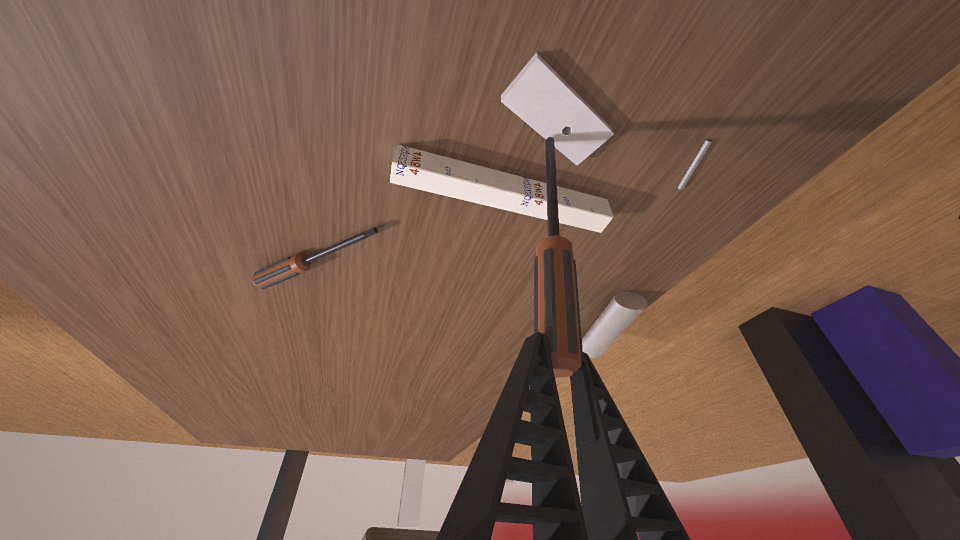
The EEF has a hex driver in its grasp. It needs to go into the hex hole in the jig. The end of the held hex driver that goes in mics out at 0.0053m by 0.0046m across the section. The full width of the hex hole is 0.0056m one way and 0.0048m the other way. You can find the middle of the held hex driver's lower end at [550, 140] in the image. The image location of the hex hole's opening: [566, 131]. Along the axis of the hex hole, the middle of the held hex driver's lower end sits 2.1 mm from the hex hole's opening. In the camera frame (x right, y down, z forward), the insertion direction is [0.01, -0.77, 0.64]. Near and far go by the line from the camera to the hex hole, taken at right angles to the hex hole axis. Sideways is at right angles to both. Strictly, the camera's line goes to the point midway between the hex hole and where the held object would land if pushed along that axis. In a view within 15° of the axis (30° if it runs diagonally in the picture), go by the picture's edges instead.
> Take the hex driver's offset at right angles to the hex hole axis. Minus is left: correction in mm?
10.2 mm
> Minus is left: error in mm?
-10.2 mm
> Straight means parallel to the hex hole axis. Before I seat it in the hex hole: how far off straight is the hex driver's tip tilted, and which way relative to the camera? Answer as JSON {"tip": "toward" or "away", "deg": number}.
{"tip": "toward", "deg": 3}
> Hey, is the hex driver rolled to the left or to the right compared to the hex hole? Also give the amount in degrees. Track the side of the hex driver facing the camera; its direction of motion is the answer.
Hard to tell from this view: probably between 23 deg left and 5 deg right. A closer look or another angle would help.
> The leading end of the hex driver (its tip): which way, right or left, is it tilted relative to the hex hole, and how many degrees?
Right, 6°
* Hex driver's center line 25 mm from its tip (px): [551, 169]
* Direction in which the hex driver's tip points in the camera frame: [0.09, -0.83, 0.56]
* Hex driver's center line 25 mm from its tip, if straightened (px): [555, 165]
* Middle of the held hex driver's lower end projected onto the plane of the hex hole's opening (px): [549, 138]
